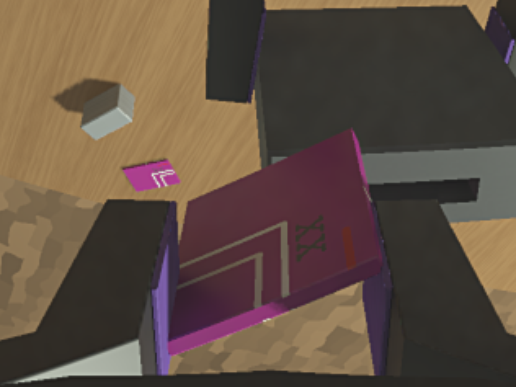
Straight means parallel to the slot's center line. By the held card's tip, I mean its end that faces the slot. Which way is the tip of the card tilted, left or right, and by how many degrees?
Right, 2 degrees
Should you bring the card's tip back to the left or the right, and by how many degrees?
The left, 2°
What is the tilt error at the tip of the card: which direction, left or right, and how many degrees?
Right, 2°
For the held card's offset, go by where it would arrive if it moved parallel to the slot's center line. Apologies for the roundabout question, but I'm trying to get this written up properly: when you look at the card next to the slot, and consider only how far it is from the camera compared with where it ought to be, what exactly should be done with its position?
Move it farther from the camera
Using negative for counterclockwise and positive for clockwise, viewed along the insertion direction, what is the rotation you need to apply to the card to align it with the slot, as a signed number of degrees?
+27°
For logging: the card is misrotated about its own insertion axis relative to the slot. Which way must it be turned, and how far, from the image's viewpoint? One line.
clockwise 27 degrees
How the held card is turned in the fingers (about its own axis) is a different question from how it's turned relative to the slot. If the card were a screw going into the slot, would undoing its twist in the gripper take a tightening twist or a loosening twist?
It would take a tightening twist of 27 degrees.
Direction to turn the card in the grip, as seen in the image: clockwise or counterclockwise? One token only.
clockwise
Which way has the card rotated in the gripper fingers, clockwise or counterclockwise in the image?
Counterclockwise
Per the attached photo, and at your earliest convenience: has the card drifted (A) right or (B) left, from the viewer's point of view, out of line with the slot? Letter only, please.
B
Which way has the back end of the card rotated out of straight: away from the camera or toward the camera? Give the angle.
Toward the camera, 8°
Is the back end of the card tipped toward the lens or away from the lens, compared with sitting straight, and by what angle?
Toward the lens, 8°
